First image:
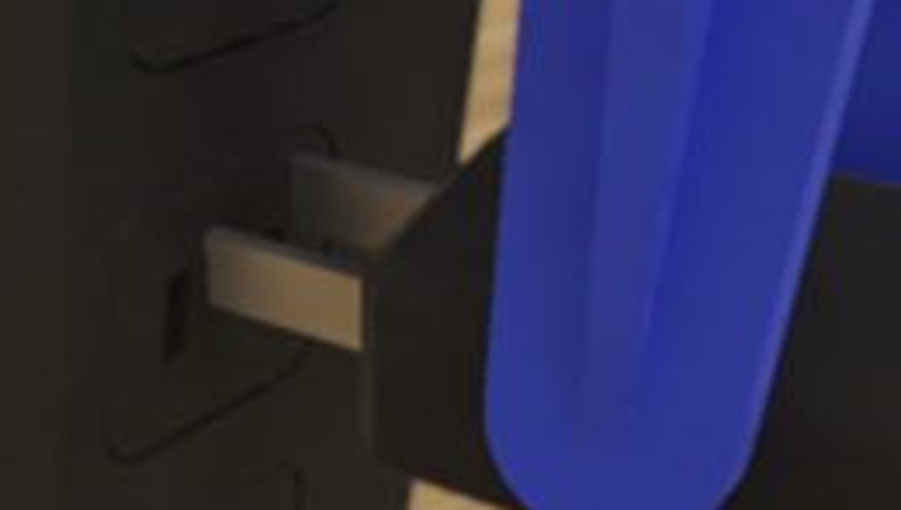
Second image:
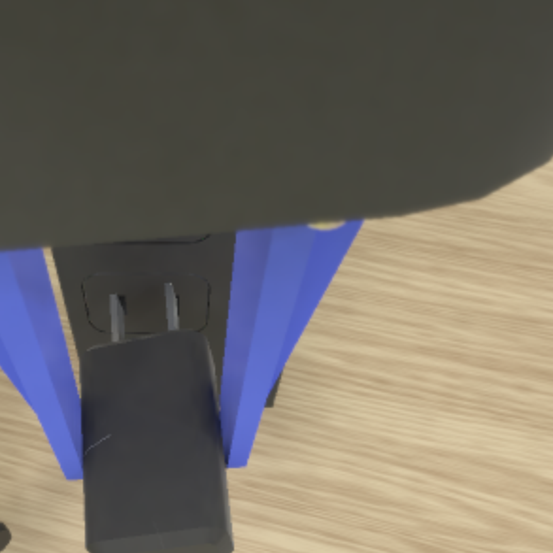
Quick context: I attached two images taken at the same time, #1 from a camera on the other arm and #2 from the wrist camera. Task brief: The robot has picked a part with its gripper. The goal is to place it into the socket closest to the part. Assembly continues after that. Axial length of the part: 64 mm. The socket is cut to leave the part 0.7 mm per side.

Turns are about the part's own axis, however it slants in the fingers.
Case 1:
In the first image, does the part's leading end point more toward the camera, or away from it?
Away
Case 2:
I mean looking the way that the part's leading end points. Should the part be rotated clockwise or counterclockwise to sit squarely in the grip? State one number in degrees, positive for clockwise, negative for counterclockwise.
11
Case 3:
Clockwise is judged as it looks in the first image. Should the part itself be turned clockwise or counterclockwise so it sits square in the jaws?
Clockwise
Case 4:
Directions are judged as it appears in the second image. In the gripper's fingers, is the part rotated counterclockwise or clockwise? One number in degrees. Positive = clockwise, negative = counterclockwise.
-11
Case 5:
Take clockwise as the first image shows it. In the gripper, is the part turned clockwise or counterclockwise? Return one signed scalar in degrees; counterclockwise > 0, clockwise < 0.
11
